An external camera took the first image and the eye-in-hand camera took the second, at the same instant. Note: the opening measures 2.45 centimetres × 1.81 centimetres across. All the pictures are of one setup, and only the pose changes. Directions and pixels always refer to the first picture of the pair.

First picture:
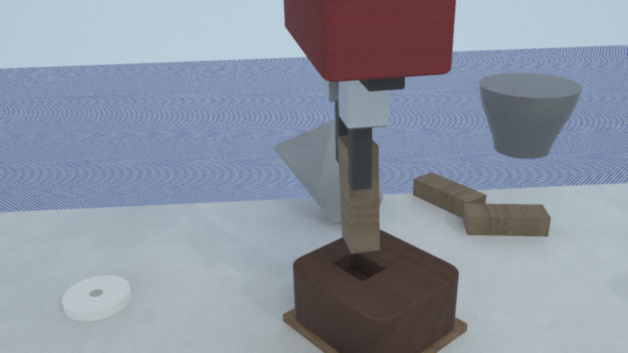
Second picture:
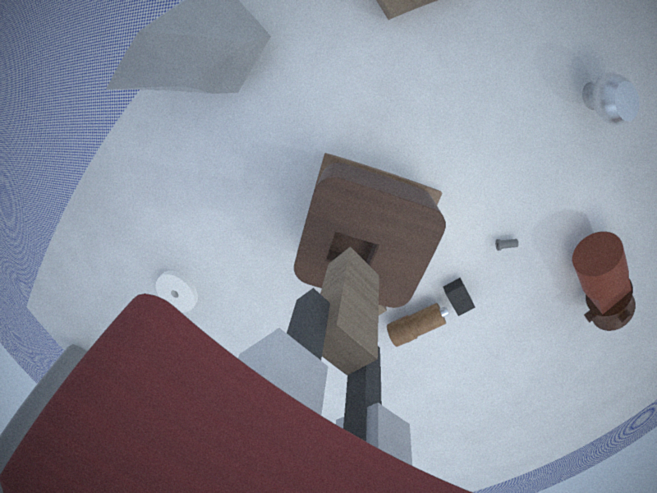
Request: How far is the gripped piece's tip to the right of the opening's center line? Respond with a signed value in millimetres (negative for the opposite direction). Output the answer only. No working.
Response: 0.9
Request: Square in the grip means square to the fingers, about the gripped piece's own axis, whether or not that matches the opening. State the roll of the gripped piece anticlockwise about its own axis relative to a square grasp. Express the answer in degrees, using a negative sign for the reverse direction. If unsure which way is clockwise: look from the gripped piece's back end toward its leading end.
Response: 2

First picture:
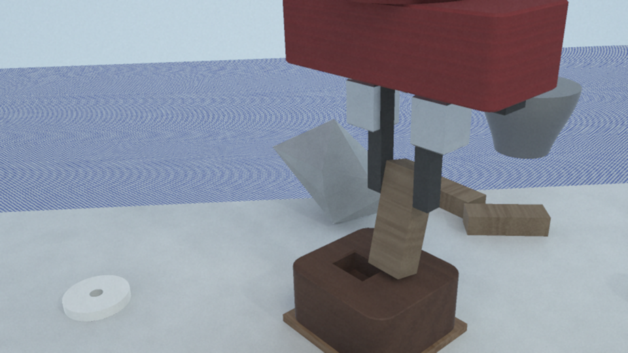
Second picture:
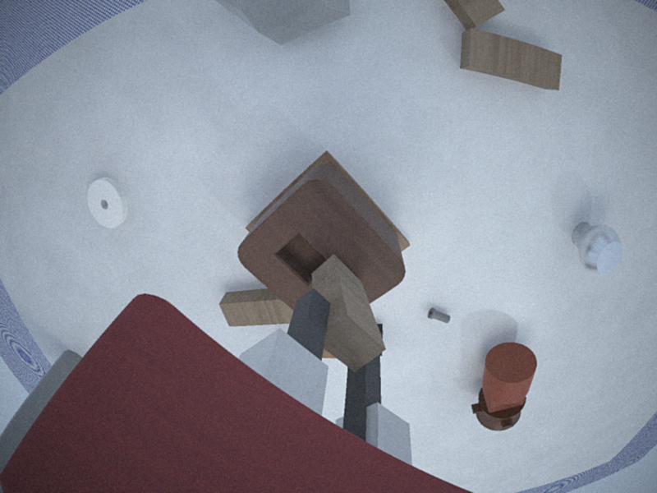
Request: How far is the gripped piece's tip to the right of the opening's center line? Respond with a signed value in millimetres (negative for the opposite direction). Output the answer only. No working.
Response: 18.5
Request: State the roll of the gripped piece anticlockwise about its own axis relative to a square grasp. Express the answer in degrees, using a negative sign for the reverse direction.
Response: 0

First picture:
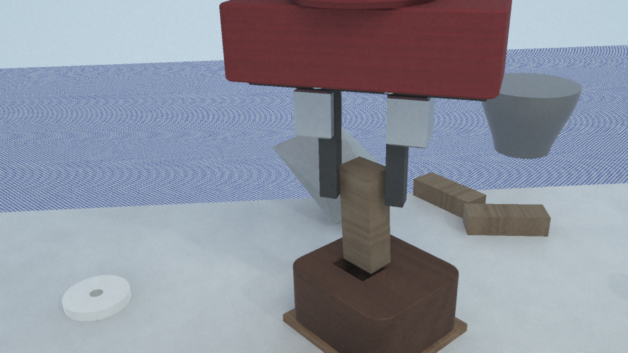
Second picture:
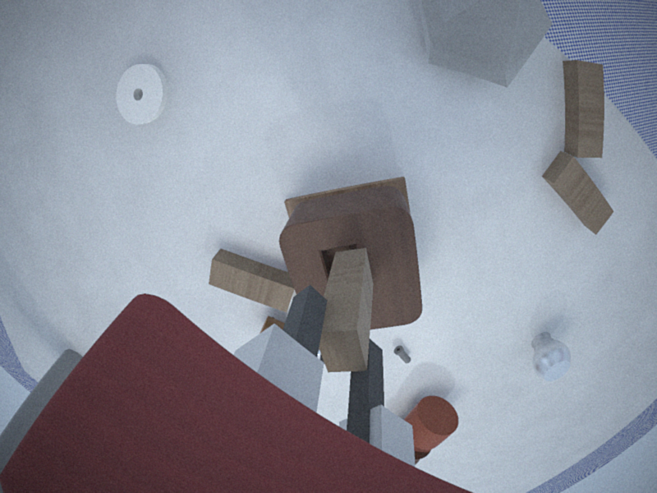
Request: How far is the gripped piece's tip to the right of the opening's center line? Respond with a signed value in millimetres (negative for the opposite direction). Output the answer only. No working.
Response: 4.6
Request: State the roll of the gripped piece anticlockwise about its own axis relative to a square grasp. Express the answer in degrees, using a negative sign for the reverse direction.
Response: -30
